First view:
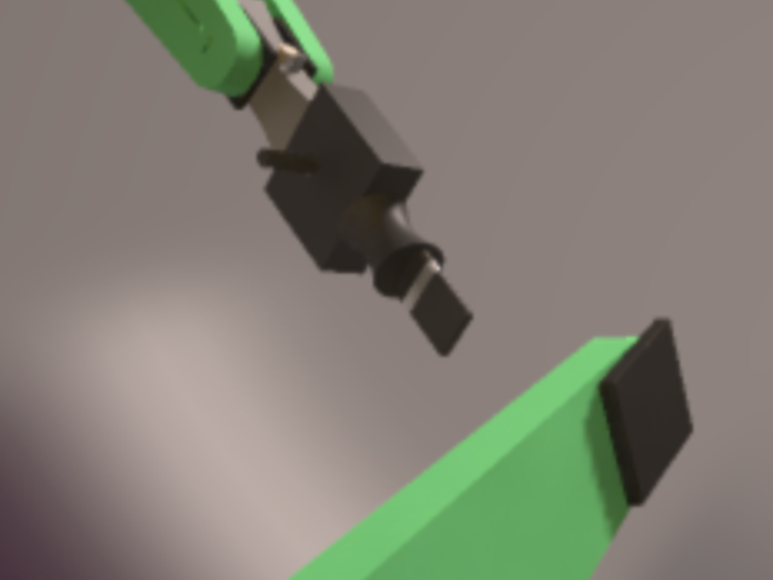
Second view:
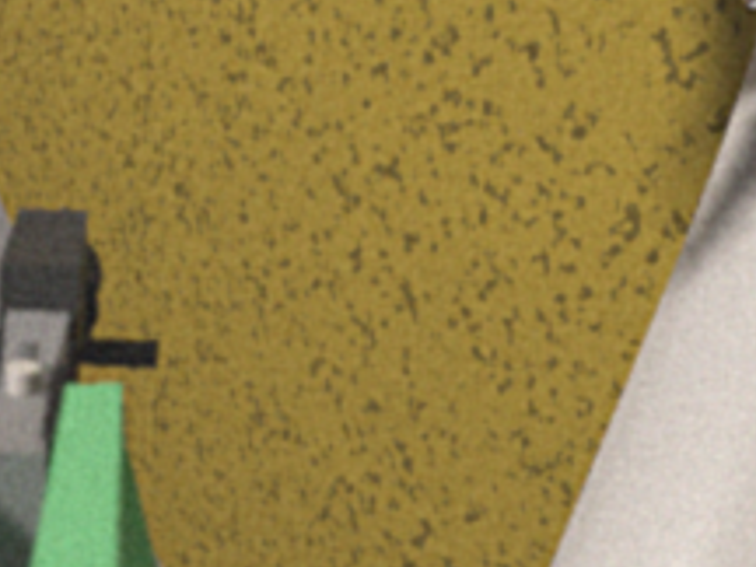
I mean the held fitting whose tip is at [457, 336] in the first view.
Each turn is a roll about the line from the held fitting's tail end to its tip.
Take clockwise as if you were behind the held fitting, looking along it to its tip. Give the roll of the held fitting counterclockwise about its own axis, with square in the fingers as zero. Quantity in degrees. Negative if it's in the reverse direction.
-6
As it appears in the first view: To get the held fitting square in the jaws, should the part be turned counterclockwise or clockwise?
clockwise
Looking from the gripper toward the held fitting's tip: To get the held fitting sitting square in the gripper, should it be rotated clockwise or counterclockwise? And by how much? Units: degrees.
counterclockwise, 6°
